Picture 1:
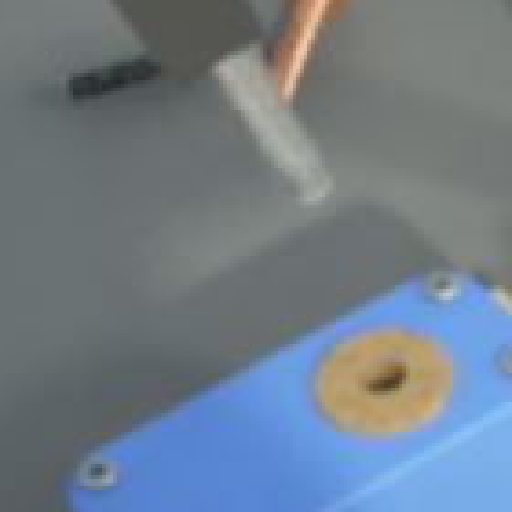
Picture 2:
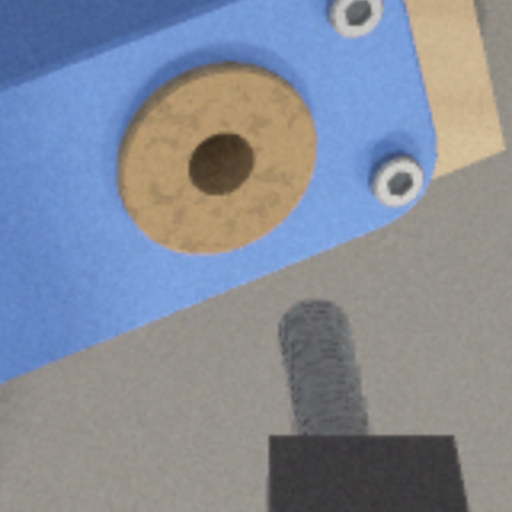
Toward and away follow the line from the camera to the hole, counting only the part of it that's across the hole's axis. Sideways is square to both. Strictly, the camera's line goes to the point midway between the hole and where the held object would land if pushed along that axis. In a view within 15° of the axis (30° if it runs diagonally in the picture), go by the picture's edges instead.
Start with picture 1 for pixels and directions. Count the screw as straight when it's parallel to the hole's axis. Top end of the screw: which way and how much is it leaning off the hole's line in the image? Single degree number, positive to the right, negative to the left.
-15°
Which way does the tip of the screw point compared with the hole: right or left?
Right
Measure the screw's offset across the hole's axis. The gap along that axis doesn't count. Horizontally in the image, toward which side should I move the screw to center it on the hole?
The right.
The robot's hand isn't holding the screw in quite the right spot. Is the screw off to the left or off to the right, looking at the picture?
It's off to the left.
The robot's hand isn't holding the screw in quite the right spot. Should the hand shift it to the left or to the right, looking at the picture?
It should shift it to the right.
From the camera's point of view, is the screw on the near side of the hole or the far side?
The far side.
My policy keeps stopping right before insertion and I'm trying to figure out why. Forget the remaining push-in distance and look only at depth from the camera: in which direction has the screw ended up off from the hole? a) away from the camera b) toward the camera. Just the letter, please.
a
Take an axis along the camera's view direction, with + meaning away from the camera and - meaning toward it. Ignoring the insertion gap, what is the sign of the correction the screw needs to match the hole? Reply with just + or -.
-
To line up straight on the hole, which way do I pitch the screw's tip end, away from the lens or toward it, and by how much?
Toward the lens, 2°
